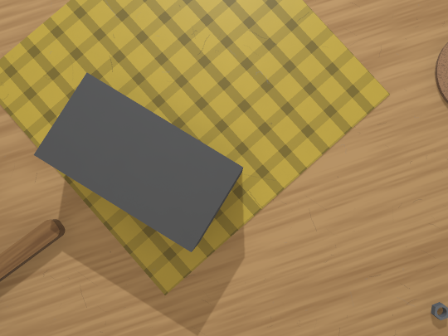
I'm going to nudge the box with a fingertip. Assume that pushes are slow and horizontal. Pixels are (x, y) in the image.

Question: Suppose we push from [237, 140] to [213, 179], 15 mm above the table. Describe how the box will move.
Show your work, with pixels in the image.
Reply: In the image, it goes mostly down.
The center of mass is at [147, 164]. Projected to the push's height, it's at [151, 165].
The push's line passes right of the center of mass.
Pushing down, right of the center of mass, turns it clockwise.
Answer: It slides, and turns clockwise by about 20° (seen from above).
